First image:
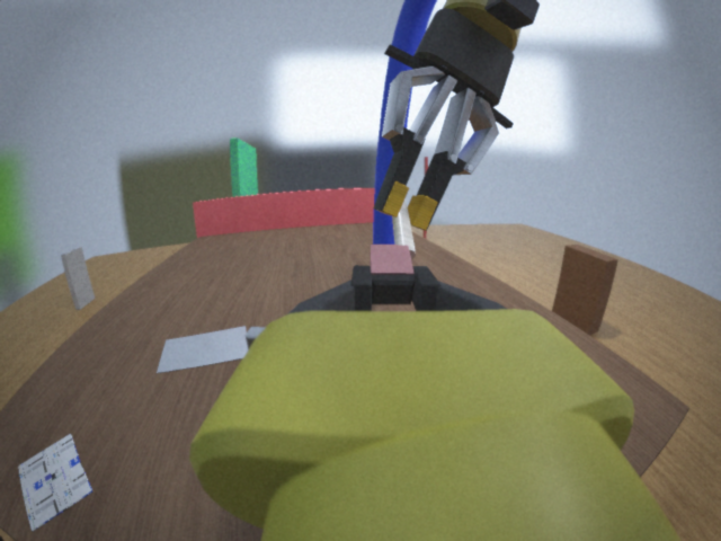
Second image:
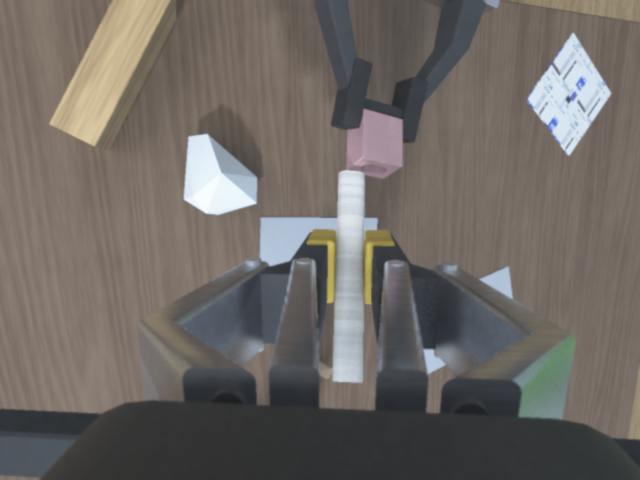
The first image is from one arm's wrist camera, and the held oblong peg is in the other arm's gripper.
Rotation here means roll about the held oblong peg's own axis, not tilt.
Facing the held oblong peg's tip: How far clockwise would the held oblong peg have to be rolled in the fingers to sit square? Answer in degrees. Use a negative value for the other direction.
9
